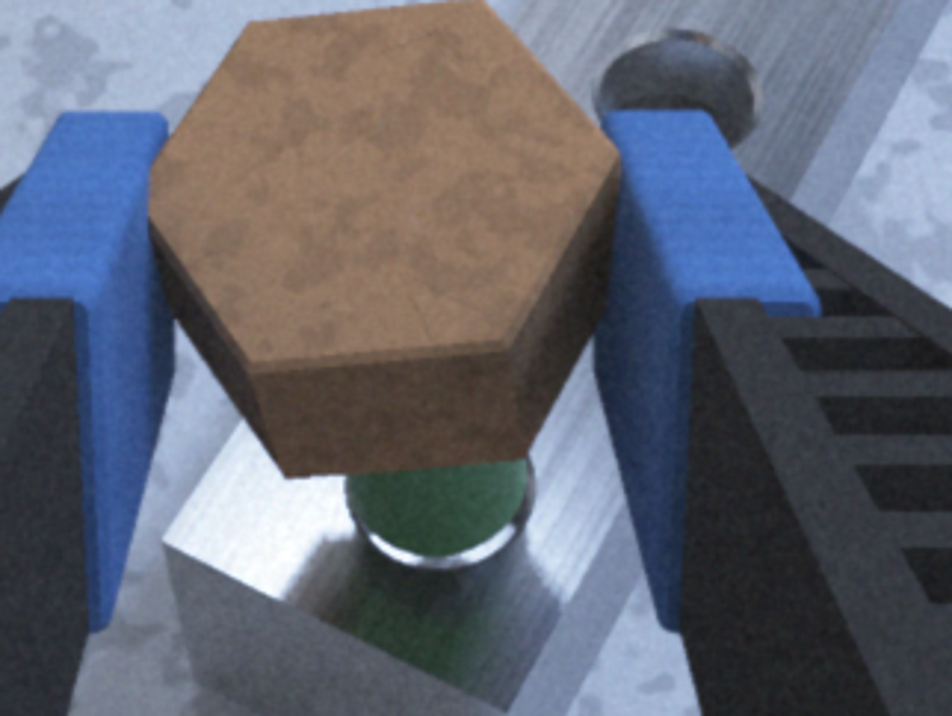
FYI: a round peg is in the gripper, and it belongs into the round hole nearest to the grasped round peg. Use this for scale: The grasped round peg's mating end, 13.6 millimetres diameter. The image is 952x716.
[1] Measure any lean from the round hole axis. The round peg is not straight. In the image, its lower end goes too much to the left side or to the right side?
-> right
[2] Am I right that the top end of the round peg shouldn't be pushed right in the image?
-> No
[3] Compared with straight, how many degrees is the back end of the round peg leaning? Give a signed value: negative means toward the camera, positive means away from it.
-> -2°
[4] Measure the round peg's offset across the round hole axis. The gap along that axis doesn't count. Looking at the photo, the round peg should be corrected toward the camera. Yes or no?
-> No
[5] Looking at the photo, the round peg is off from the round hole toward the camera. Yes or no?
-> Yes
